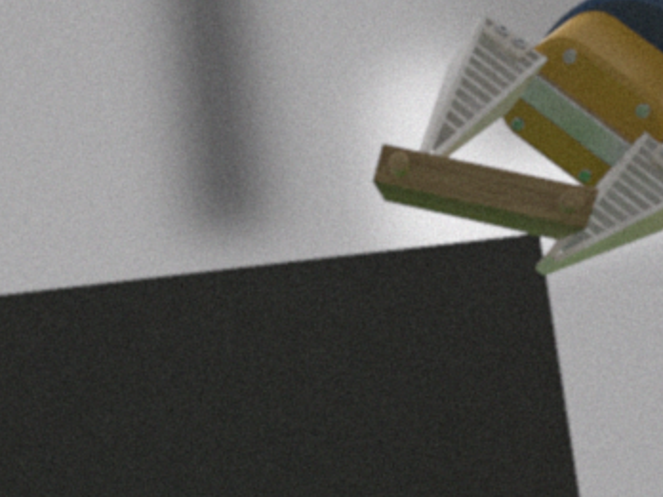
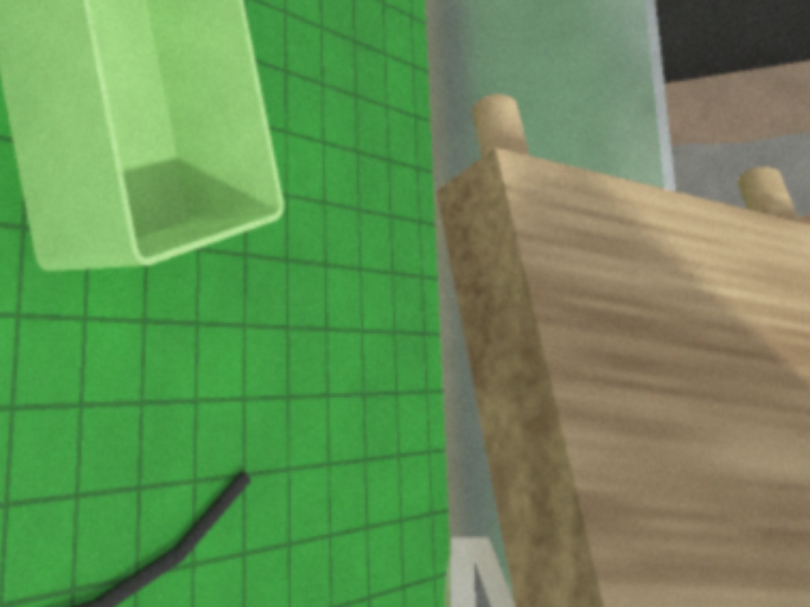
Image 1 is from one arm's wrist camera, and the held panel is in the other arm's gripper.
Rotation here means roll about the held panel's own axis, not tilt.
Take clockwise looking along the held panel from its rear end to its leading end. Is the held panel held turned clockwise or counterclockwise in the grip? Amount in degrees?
25° clockwise
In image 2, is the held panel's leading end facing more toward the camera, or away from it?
Away
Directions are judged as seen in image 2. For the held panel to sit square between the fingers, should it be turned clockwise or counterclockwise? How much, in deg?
25° counterclockwise
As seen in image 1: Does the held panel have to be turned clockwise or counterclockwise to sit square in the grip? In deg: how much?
25° clockwise
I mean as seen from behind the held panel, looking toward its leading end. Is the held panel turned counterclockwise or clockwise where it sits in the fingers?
Clockwise
